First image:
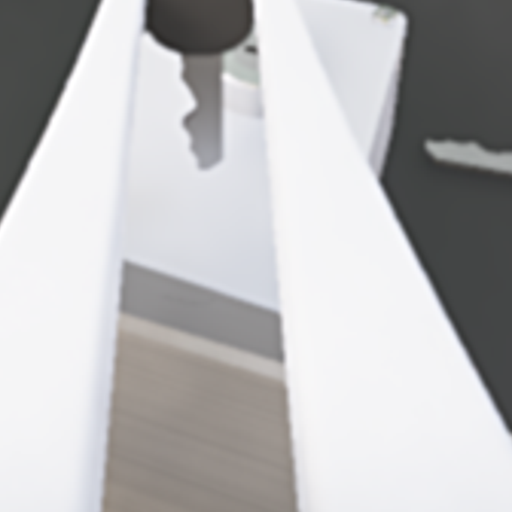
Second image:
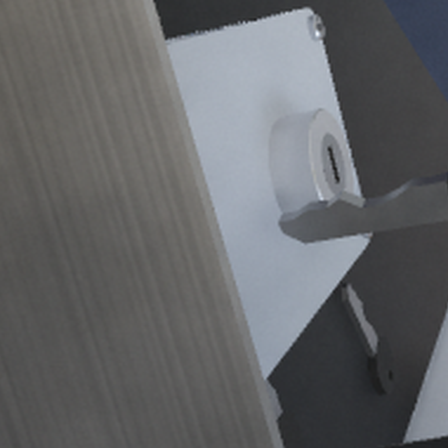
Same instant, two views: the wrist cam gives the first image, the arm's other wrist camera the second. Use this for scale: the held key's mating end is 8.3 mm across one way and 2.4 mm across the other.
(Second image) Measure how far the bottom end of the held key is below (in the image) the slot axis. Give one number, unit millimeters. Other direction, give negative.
9.3
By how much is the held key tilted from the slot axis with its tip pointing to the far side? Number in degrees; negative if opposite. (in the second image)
5.0
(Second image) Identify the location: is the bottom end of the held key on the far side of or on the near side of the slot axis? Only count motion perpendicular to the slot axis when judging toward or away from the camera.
Near side
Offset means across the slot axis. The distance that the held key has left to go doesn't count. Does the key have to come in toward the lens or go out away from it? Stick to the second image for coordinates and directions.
out
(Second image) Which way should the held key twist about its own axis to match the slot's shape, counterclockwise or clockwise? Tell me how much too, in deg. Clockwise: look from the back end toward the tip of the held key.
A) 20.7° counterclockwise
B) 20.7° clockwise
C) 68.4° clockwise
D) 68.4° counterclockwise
B
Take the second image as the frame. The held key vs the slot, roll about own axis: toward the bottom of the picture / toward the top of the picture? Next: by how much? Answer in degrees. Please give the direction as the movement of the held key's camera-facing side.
20.7° down
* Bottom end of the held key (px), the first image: (203, 165)
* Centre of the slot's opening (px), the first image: (261, 52)
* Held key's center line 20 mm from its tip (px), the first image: (202, 95)
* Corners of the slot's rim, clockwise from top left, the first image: (246, 44), (280, 52), (277, 59), (243, 51)
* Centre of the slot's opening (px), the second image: (333, 164)
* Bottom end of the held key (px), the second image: (282, 223)
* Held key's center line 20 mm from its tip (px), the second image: (388, 205)
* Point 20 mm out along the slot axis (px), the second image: (420, 146)
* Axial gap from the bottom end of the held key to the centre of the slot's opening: 3.3 mm
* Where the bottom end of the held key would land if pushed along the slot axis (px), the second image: (265, 227)
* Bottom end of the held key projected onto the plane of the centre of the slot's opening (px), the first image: (203, 176)
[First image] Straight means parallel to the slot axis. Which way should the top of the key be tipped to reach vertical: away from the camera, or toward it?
away
